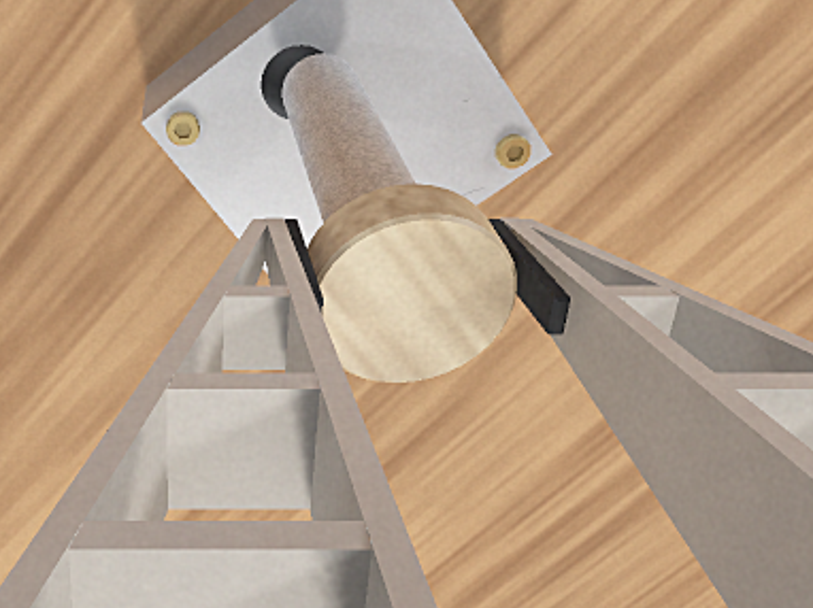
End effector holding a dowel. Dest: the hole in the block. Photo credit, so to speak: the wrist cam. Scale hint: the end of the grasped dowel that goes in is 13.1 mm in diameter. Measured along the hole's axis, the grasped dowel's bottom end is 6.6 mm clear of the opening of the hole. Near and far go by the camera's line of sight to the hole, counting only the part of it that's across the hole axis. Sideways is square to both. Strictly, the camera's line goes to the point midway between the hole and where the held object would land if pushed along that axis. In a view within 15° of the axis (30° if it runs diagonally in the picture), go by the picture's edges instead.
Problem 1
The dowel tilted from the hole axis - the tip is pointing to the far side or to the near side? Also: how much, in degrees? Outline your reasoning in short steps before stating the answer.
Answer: If it were straight, the dowel would be seen about 16° from end-on
It's seen about 24° from end-on
Its back end leans 24 - 16 = 8° to the far side, so its tip points to the near side
Final answer: 8° to the near side
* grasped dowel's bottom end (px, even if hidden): [318, 86]
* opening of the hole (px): [298, 83]
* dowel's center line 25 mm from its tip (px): [345, 149]
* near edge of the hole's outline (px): [279, 51]
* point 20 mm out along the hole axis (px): [314, 112]
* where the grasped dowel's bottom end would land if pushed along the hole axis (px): [313, 78]
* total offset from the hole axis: 2.7 mm
